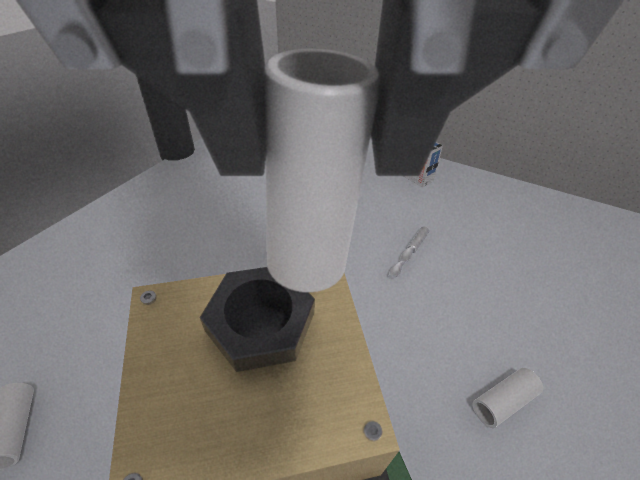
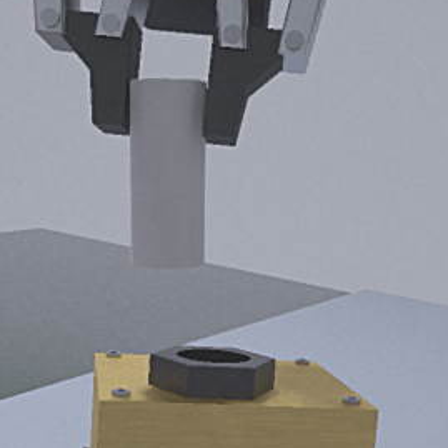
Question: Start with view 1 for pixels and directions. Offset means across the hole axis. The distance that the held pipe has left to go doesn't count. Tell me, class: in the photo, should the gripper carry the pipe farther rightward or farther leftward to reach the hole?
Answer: It should carry it farther leftward.
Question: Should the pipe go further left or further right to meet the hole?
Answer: left
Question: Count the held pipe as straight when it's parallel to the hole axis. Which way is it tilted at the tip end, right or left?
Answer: left
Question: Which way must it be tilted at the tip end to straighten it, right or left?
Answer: right
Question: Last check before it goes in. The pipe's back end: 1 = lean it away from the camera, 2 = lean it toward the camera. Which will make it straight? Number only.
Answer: 2
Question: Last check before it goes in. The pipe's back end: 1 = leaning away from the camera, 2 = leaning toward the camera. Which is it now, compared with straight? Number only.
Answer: 1
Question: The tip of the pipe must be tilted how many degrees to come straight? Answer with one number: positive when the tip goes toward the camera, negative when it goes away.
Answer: -5°
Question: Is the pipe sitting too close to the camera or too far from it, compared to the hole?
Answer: Too close
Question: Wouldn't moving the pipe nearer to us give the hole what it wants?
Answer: No
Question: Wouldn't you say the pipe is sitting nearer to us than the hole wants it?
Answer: Yes
